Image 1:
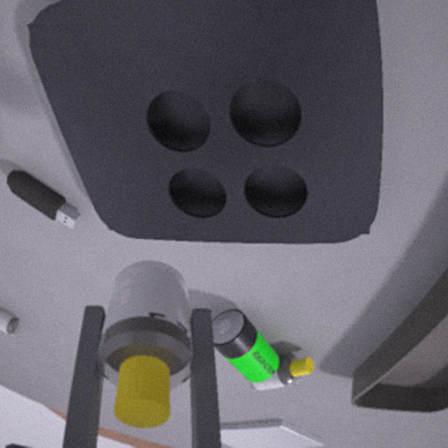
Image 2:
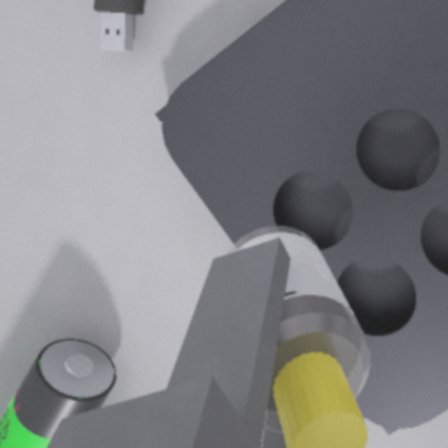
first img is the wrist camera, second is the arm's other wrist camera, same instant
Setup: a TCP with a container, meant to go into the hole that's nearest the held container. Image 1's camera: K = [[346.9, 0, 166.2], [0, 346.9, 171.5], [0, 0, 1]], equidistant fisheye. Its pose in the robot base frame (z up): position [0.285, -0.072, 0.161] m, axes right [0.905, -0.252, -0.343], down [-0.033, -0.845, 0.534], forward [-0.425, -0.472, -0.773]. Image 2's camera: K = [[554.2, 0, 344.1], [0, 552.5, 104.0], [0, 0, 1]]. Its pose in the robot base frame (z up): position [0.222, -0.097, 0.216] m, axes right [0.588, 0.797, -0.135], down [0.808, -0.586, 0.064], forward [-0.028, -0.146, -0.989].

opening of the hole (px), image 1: [196, 194]
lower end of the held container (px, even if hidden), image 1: [150, 288]
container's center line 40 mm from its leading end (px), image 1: [143, 392]
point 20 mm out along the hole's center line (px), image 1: [181, 227]
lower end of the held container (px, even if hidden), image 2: [269, 269]
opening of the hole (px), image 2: [312, 211]
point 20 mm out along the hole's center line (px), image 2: [297, 230]
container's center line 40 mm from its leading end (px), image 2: [318, 412]
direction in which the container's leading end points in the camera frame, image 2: [-0.30, -0.24, 0.92]
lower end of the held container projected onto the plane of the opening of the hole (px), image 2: [313, 210]
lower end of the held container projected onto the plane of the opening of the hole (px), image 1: [196, 193]

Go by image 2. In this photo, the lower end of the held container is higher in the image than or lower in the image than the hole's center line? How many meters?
higher, 0.0001 m

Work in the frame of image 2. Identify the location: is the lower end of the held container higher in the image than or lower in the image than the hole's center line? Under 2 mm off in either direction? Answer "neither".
neither

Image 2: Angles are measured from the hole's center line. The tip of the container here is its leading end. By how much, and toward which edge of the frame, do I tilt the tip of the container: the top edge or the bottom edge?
11° toward the bottom edge

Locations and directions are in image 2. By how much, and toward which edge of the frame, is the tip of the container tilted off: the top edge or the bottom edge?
11° toward the top edge

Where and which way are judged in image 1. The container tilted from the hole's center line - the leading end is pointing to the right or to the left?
left

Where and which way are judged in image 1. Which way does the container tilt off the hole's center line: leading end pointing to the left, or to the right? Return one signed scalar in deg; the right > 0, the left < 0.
-12
